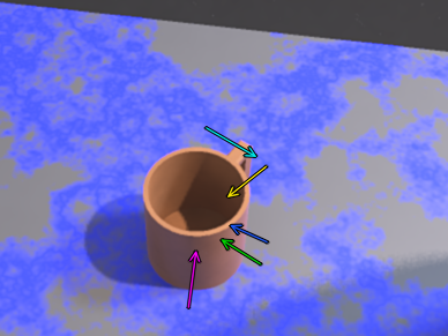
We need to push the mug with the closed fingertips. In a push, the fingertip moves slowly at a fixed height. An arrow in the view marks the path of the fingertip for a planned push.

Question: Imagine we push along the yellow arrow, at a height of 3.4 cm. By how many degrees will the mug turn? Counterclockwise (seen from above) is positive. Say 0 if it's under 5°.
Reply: 0
